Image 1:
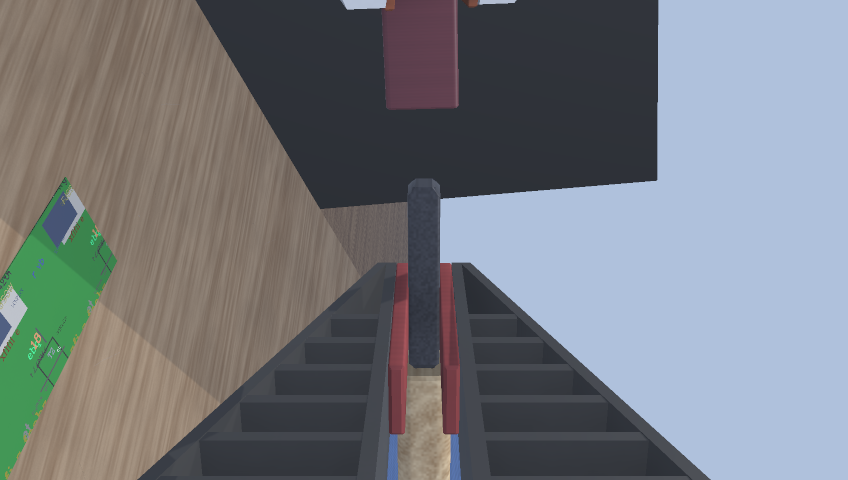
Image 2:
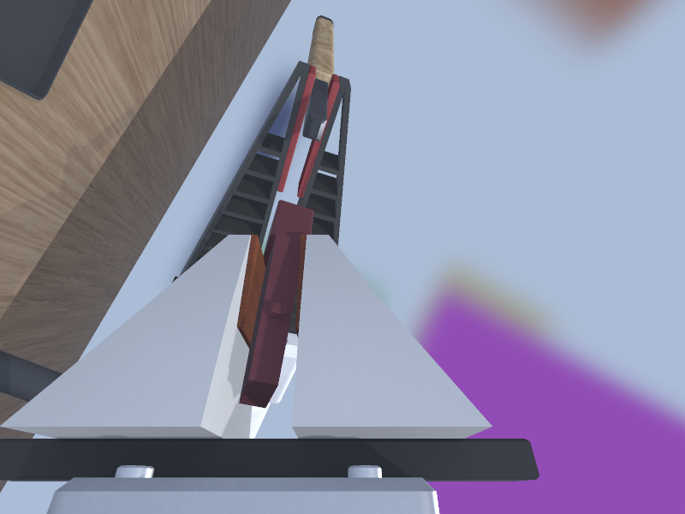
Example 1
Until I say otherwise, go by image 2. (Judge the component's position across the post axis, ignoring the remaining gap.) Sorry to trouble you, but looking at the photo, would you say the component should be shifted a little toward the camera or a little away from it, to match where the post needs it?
toward
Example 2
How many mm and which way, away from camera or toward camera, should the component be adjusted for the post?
19.0 mm toward the camera.
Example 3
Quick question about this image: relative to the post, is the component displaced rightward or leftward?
It's displaced leftward.
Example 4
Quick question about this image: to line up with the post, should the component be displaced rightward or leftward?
It should be displaced rightward.
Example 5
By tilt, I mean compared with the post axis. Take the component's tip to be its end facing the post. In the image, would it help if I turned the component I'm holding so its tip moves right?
No
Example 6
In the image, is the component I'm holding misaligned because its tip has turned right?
Yes
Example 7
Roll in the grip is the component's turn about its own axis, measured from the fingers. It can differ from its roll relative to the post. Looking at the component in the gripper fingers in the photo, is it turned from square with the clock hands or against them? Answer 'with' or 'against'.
with
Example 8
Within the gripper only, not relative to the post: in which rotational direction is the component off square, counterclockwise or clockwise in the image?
Clockwise
